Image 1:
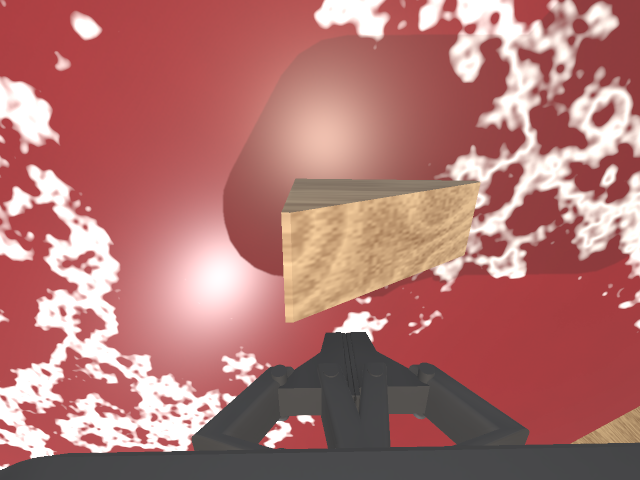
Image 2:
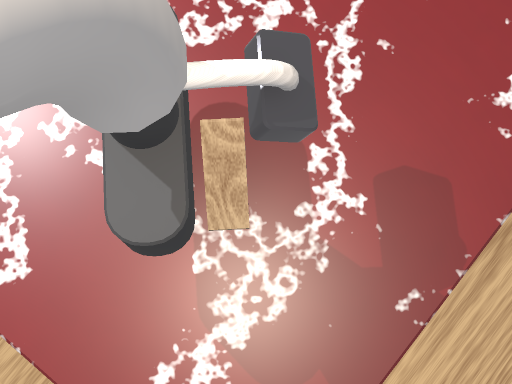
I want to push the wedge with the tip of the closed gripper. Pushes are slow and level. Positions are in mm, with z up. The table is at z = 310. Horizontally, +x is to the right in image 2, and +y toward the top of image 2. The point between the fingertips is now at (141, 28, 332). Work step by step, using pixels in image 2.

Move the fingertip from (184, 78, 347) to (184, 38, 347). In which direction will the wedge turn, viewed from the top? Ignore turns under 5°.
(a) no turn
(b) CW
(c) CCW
Center of mass: (225, 164)
Path: (225, 82) to (224, 137)
Looking along the push, its line passes 1 mm left of the center of mass.
That leaves almost no lever to turn it.
Answer: a
